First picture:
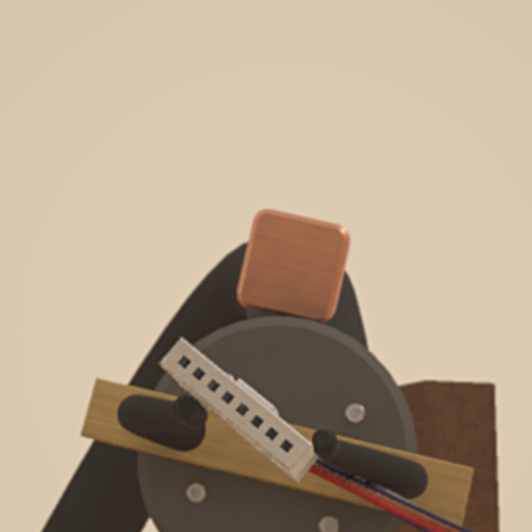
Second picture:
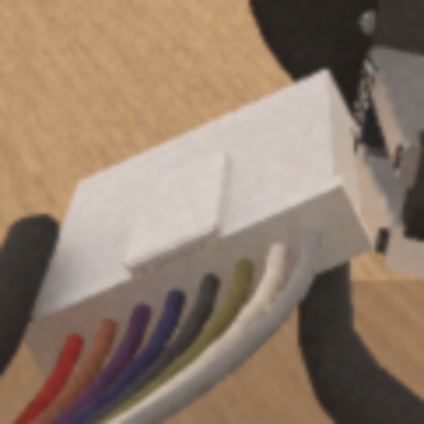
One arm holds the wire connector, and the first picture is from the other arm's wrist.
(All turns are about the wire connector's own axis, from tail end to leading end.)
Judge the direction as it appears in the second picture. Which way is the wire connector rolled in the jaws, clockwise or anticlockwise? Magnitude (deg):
Anticlockwise, 26°
